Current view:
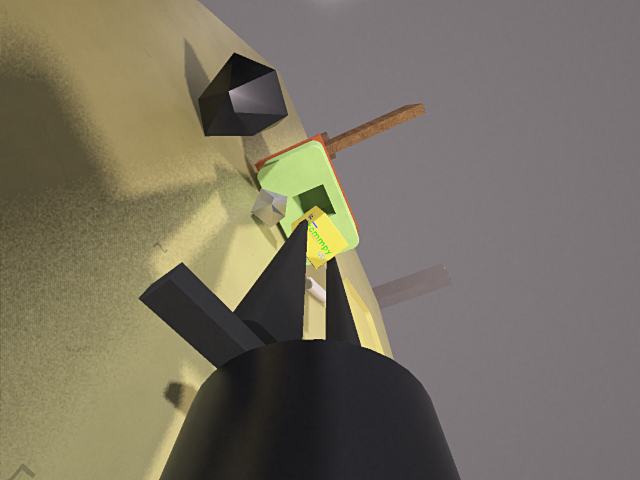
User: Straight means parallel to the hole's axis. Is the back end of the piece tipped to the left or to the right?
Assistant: right
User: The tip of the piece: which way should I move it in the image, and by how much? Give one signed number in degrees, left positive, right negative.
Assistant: -4°
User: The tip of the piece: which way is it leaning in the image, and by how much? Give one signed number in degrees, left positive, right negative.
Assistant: 4°
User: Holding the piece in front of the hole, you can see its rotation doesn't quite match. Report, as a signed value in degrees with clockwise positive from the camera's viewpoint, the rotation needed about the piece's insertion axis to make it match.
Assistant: +12 degrees
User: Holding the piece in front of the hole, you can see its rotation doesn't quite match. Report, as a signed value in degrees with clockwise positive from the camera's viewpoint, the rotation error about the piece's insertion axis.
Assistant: -12 degrees
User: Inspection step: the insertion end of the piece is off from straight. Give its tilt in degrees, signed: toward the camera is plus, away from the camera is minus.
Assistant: -14°
